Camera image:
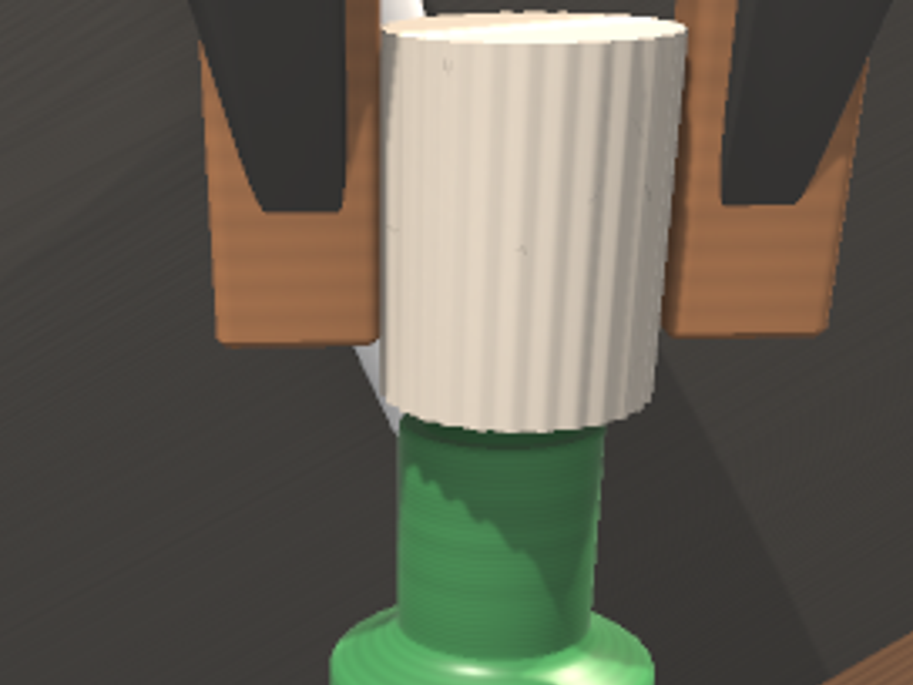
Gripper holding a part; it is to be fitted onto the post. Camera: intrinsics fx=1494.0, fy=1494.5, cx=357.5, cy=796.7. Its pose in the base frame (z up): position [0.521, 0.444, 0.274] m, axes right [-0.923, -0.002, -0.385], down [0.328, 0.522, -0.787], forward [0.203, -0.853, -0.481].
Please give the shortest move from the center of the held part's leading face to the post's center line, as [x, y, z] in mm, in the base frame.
[0.6, -1.5, 0.2]

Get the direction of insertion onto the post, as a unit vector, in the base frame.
[0.38, 0.02, -0.92]

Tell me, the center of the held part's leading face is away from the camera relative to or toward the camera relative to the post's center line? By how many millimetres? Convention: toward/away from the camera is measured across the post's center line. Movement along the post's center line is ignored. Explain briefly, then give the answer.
Leading end at (514, 387), post at (501, 419)
Gap along the axis ≈ 2.7 mm
Pushed straight on, it lands at (513, 426)
Its miss has a component of 5.9 px toward the camera
Scale that way ≈ 4.04 px/mm
Offset = 5.9 / 4.04 = 1.5 mm
Final answer: 1.5 mm toward

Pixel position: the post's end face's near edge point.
(500, 451)

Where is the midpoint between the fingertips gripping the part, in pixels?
(517, 328)

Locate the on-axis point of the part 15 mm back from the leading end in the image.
(525, 156)

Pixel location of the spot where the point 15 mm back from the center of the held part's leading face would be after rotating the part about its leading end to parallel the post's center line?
(525, 154)
